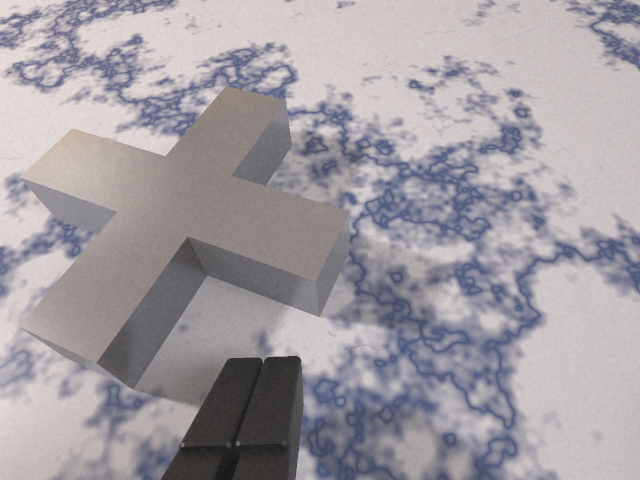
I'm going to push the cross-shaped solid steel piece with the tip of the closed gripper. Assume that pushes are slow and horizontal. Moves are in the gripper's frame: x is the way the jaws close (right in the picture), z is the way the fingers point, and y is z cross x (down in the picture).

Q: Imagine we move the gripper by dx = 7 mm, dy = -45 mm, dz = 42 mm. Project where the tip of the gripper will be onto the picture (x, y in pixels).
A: (296, 195)

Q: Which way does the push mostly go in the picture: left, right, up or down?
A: up

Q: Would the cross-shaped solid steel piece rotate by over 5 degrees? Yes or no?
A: Yes

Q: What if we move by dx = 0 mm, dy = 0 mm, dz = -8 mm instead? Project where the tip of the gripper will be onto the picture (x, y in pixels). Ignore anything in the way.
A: (260, 399)

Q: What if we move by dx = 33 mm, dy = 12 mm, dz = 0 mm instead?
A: (398, 424)

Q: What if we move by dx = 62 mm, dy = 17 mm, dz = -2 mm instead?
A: (519, 445)
